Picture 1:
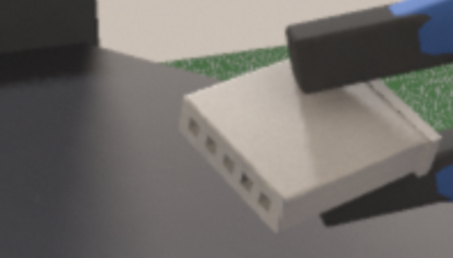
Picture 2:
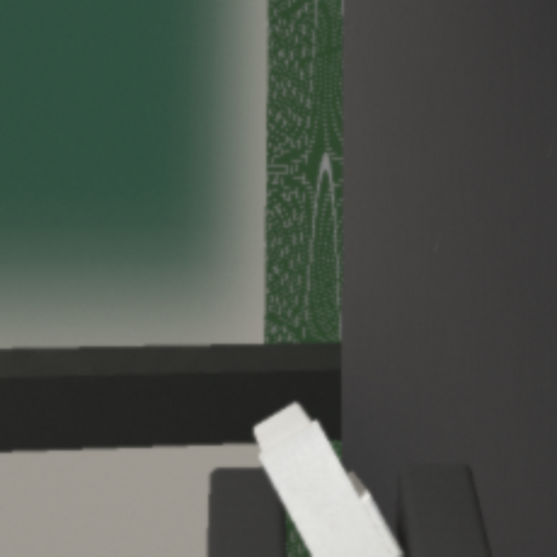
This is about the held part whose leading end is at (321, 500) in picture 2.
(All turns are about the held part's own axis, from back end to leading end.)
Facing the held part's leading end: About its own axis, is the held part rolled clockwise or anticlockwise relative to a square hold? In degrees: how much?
29° clockwise
